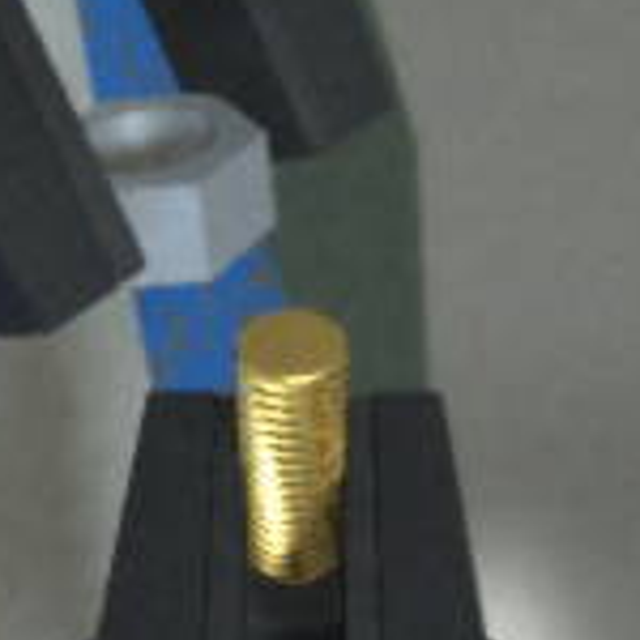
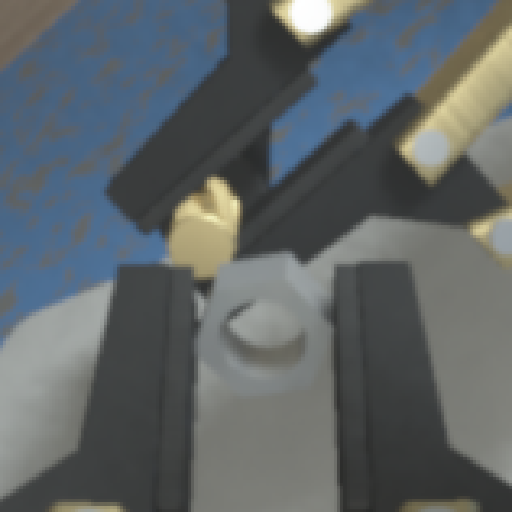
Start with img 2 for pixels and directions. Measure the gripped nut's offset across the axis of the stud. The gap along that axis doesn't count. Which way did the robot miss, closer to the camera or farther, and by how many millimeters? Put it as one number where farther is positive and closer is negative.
+2.9 mm
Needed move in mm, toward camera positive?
2.9 mm
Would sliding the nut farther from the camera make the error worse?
Yes
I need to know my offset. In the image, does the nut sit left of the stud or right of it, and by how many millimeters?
Right of it, 8.2 mm
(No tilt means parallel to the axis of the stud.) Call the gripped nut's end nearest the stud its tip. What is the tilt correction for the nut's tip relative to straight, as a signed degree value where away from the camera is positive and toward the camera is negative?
+10°
